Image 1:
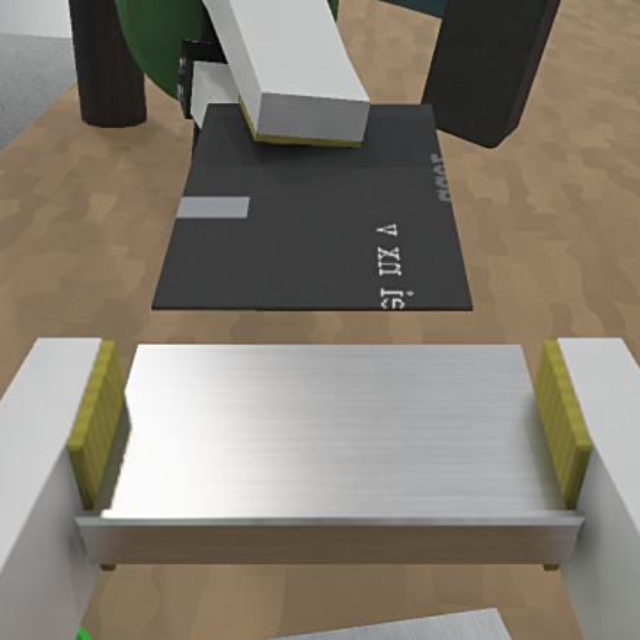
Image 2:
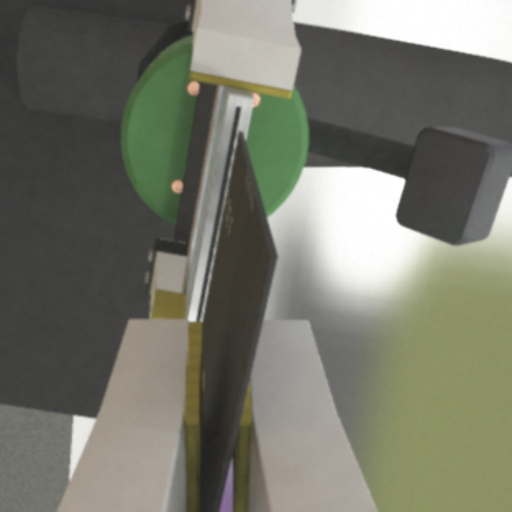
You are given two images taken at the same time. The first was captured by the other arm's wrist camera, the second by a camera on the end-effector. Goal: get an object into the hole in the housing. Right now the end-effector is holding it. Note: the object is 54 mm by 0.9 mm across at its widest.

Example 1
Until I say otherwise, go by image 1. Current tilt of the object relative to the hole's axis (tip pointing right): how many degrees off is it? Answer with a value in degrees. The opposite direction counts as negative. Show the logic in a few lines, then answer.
Tip at [312, 309]
50 mm back along its center line: [317, 173]
If it were straight, that would be at [315, 175]
The difference has a component of 1.2 px right
At about 4.73 px/mm, that's 1.2 / 4.73 = 0.3 mm
Its tail end leans asin(0.3 / 50) = 0° that way
Answer: 0
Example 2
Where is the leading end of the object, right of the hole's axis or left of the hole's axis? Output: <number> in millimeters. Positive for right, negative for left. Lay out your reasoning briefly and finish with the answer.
Tip at [312, 309], hole at [329, 358]
Gap along the axis ≈ 12.7 mm
Pushed straight in, it lands at [310, 355]
Its miss has a component of 18.8 px left
Scale that way ≈ 6.38 px/mm
Offset = 18.8 / 6.38 = 2.9 mm
Answer: -2.9
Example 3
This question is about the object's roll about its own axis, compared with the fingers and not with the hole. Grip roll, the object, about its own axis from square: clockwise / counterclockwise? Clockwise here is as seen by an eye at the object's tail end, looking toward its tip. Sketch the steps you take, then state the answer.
Across its tip, its midline runs from [159, 309] to [464, 310]
Square in the fingers, that would run from [158, 285] to [459, 332]
So it's rolled about 10° clockwise
Answer: Clockwise
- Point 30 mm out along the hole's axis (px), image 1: [329, 258]
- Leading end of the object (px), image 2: [216, 255]
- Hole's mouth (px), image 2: [216, 226]
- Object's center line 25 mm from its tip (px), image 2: [218, 294]
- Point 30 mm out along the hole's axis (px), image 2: [216, 267]
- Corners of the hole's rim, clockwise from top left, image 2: [235, 111], [240, 112], [199, 328], [194, 328]
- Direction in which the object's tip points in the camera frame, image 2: [-0.01, -0.46, 0.89]
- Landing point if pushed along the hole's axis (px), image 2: [216, 239]
